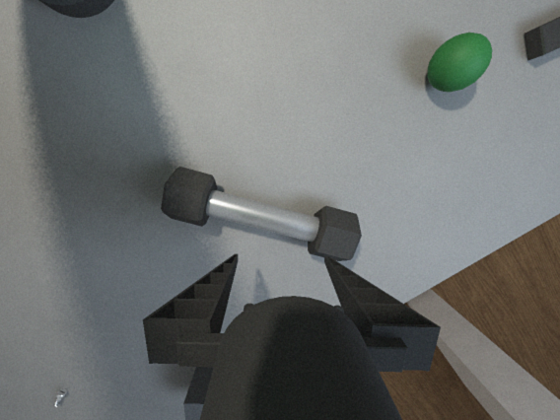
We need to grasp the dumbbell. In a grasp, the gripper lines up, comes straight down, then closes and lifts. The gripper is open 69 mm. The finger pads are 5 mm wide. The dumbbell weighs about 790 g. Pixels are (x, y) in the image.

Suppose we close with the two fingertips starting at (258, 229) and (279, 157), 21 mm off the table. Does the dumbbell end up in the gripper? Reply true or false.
true
